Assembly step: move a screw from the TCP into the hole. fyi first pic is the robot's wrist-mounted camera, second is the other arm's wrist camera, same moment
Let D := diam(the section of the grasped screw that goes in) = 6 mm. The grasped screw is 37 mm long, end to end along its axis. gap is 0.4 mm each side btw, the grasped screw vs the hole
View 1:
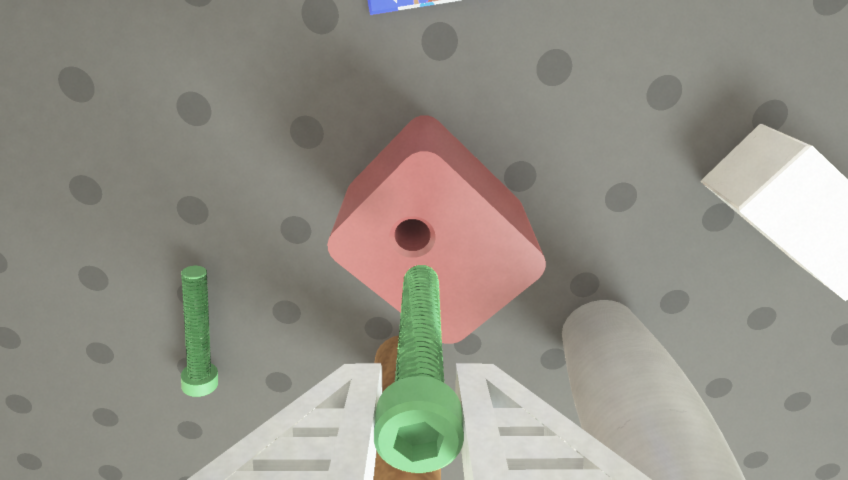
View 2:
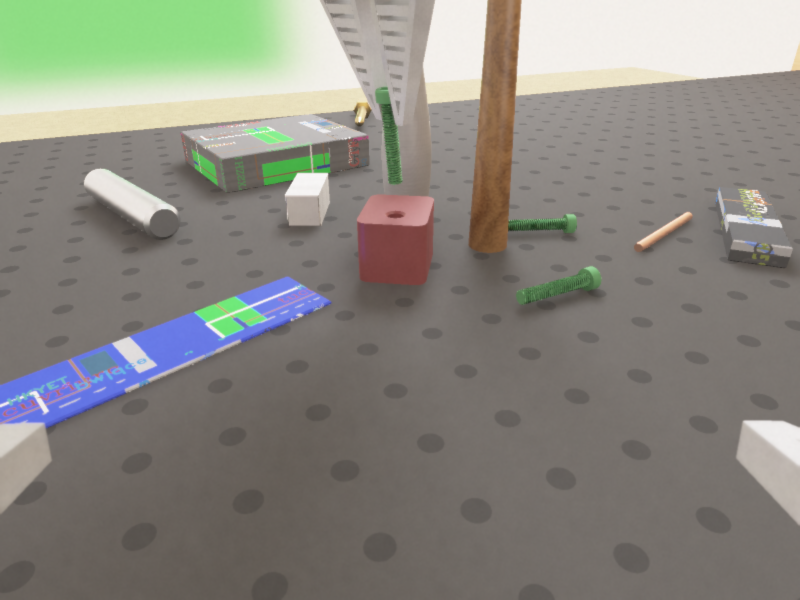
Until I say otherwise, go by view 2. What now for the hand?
Tilt the screw's back end 4° to the right and 3° further from the camera, pivoting on its leading end. Move the screw 2.3 mm nearer to the camera. Then push it straight in.

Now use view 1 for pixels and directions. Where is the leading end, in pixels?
(421, 280)

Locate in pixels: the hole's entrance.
(412, 237)

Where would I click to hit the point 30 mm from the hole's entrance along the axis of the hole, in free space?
(407, 335)

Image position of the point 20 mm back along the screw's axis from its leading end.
(420, 347)

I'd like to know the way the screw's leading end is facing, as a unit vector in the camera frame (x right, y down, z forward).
[0.00, -0.37, 0.93]

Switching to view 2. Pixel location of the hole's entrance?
(395, 214)

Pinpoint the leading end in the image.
(395, 182)

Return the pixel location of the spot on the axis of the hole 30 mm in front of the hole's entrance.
(394, 142)

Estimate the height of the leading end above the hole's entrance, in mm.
13.1

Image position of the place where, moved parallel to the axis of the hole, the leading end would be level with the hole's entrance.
(395, 212)

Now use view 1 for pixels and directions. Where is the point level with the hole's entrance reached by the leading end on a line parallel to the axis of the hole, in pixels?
(421, 244)
